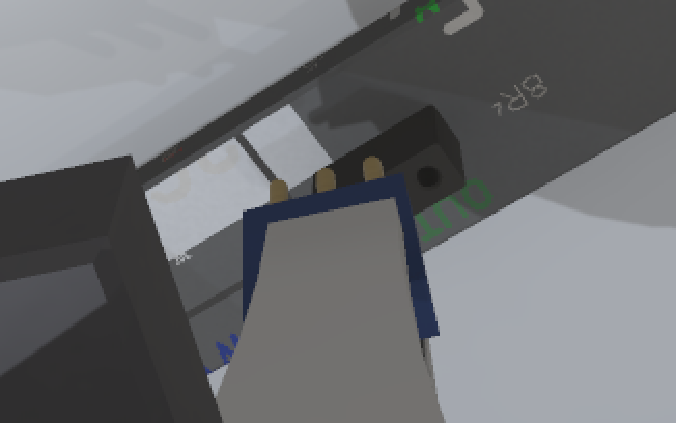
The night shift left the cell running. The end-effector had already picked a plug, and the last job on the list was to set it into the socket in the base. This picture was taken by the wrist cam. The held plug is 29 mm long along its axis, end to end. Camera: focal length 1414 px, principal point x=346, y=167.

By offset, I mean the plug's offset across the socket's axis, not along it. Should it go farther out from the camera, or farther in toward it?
Farther out from the camera, 4.0 mm.
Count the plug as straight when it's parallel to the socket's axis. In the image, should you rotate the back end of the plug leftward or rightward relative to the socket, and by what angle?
Leftward, 4°
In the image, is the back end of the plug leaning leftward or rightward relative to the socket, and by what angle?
Rightward, 4°
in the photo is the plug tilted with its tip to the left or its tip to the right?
left
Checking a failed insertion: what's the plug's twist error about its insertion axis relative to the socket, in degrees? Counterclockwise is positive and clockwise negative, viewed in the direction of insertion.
-21°
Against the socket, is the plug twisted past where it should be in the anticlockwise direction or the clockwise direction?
clockwise
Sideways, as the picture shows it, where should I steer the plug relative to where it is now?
Further right
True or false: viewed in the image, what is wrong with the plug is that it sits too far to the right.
False
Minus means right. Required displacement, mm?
-6.7 mm
